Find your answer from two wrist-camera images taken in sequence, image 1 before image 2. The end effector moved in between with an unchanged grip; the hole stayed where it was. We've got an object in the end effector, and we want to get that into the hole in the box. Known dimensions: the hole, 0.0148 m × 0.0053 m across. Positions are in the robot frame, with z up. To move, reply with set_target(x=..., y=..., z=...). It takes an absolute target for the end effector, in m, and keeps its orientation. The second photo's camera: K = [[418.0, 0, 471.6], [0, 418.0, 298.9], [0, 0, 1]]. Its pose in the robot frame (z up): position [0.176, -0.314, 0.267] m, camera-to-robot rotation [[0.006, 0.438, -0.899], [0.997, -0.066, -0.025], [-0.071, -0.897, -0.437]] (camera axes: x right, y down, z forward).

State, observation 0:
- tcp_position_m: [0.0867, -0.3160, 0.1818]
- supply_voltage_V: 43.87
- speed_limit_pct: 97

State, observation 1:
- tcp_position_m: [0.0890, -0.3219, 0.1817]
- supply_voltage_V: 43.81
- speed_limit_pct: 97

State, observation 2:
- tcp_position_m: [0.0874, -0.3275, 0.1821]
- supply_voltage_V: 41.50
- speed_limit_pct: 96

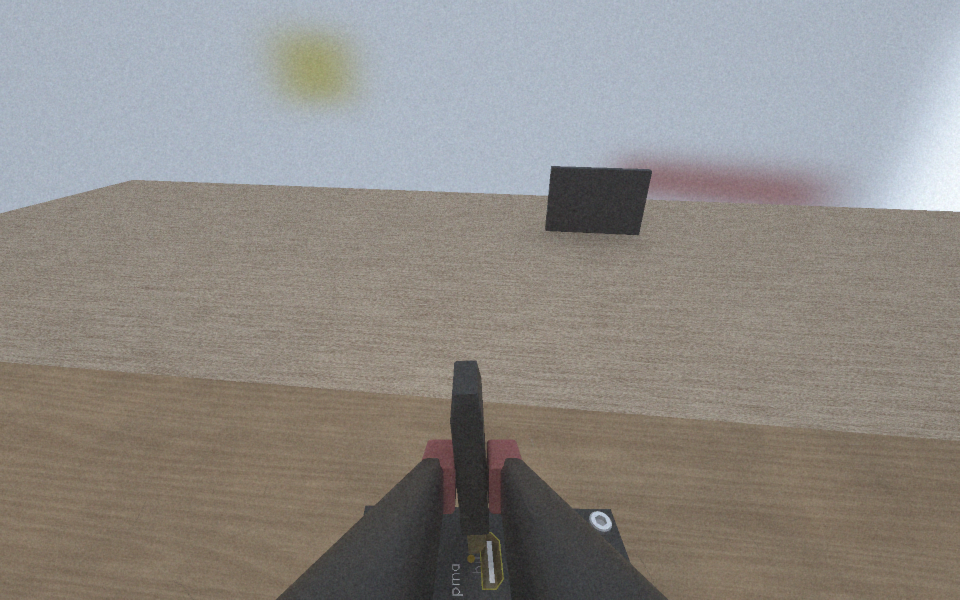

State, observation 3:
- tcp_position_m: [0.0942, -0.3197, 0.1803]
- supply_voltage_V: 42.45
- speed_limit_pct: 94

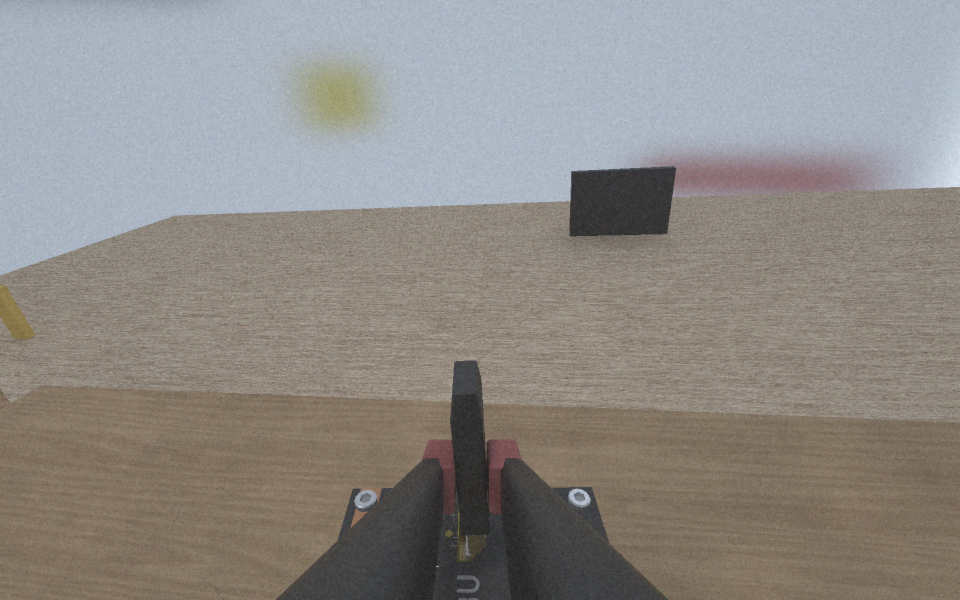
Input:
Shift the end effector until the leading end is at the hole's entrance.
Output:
set_target(x=0.0930, y=-0.3224, z=0.1770)
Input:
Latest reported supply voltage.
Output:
42.45 V
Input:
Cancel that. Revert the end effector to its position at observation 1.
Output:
set_target(x=0.0890, y=-0.3219, z=0.1817)
